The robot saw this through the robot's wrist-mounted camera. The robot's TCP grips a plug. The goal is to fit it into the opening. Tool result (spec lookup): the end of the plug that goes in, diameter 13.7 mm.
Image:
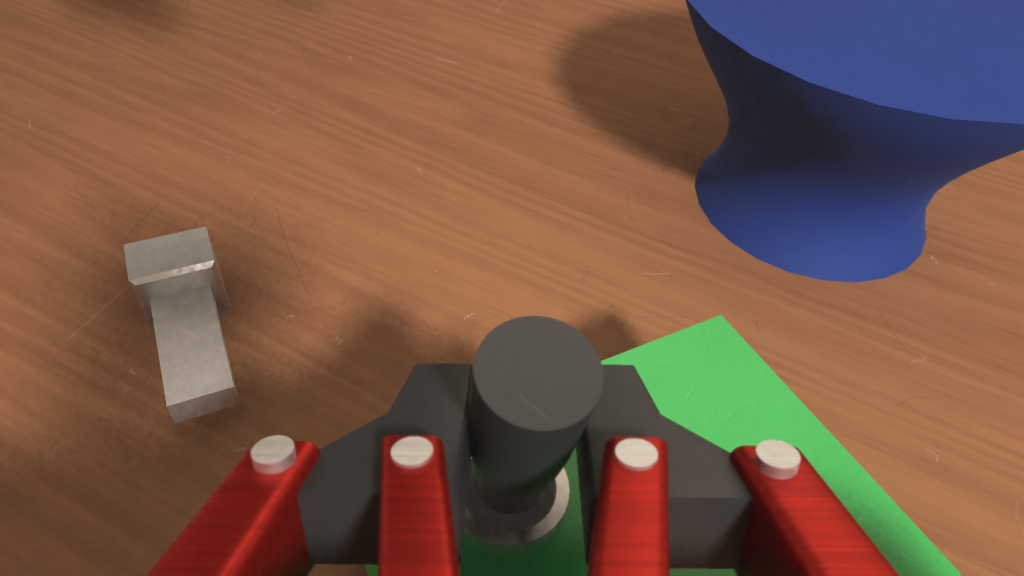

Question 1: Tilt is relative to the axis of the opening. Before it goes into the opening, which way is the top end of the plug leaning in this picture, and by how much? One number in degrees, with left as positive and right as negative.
-3°

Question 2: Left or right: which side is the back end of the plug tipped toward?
Right

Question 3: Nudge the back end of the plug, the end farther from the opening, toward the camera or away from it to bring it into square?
Away from it

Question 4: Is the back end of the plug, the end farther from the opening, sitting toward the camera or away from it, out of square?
Toward the camera
